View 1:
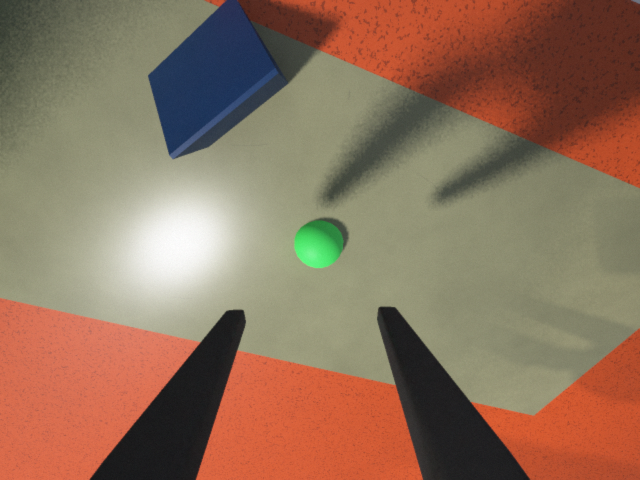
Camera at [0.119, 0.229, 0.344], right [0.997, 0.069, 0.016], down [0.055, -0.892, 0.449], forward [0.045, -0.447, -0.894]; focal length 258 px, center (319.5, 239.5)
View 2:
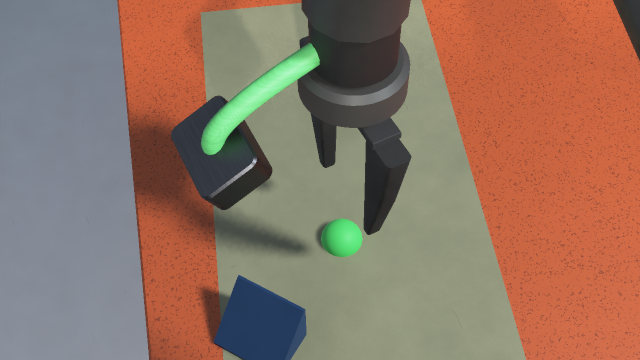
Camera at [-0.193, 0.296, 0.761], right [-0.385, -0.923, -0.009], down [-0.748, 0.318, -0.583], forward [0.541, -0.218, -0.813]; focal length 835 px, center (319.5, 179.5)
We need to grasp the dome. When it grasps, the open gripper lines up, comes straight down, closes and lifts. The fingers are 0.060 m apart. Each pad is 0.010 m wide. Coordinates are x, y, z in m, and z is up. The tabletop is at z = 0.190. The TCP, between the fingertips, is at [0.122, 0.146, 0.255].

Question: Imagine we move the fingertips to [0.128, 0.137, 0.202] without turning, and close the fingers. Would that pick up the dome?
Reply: No

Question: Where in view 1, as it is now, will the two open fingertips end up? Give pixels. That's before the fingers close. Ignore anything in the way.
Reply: [274, 270] and [366, 268]
